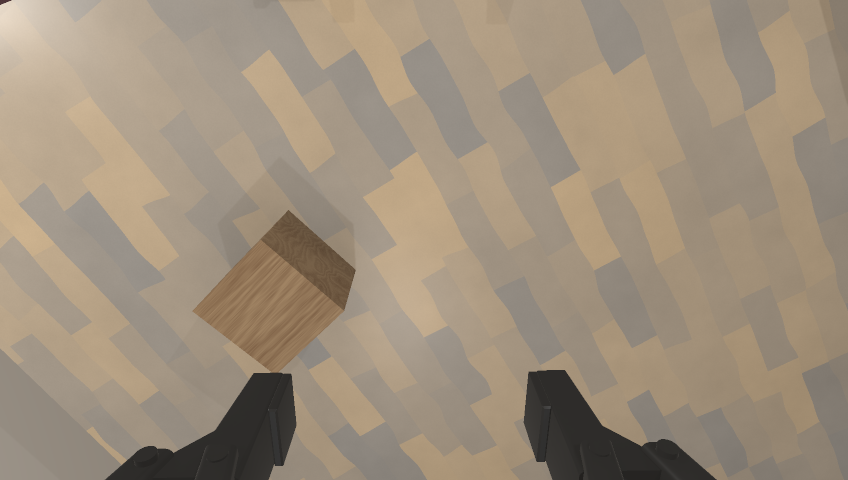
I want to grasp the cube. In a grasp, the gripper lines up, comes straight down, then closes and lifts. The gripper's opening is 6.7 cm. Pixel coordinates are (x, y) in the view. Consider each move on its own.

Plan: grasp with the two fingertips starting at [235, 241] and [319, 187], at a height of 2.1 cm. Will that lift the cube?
No.

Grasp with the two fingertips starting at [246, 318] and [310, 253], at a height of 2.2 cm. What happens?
A finger hits the cube on the way in.
